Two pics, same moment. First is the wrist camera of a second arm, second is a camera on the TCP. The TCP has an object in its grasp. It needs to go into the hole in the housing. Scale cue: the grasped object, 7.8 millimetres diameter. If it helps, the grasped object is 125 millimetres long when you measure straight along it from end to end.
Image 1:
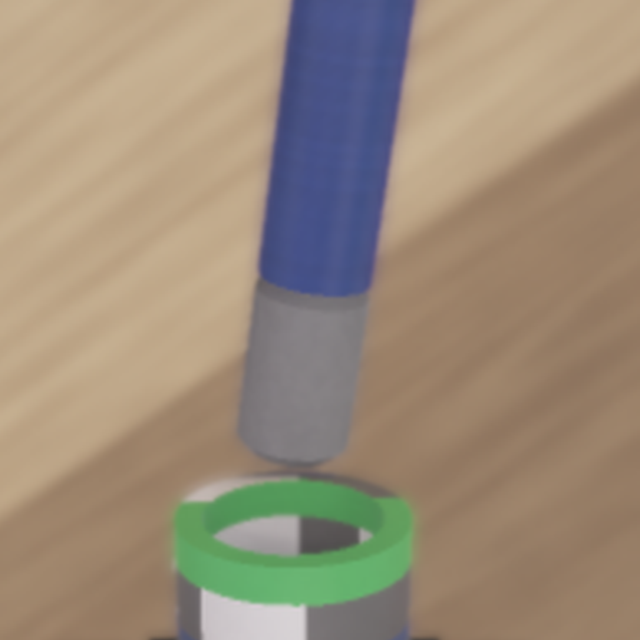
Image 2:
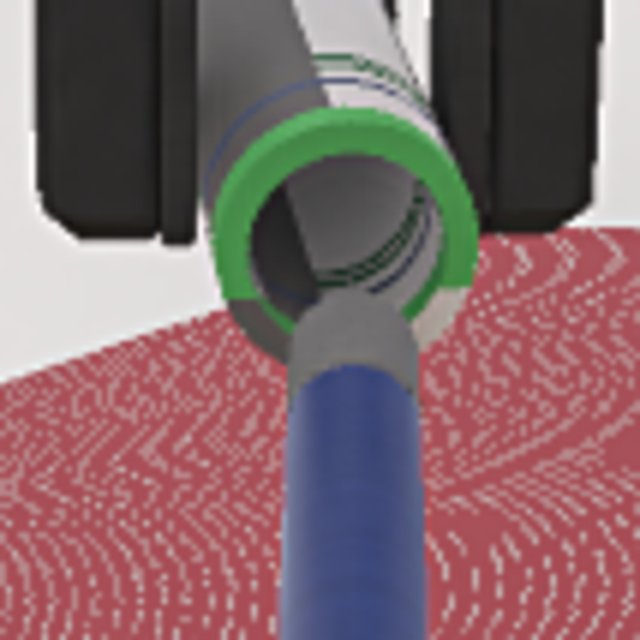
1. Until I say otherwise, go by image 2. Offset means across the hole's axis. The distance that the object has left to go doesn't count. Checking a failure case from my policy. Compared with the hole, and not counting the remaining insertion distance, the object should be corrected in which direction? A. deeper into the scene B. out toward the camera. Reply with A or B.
B
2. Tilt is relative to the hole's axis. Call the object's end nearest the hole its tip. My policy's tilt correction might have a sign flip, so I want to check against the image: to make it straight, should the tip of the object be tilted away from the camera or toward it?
The tip should be tilted toward the camera.
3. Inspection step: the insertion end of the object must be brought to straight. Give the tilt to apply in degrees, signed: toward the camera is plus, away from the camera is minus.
3°
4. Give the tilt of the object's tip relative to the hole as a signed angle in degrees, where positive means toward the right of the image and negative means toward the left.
+7°
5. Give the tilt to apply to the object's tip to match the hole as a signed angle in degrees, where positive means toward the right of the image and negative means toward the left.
-7°
